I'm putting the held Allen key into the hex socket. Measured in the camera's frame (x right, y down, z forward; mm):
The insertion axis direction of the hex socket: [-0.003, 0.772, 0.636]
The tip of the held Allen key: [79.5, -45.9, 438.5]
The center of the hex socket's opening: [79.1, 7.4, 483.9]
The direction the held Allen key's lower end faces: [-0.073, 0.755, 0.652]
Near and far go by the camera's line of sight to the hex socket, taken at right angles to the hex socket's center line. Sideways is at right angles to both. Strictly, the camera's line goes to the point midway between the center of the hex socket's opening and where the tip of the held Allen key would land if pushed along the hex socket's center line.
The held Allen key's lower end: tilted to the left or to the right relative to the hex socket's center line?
Left
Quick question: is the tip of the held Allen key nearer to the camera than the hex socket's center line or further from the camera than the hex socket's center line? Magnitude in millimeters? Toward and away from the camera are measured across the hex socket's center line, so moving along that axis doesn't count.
Nearer, 1.1 mm
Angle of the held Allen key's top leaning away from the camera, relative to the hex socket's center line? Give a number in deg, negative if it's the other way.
0
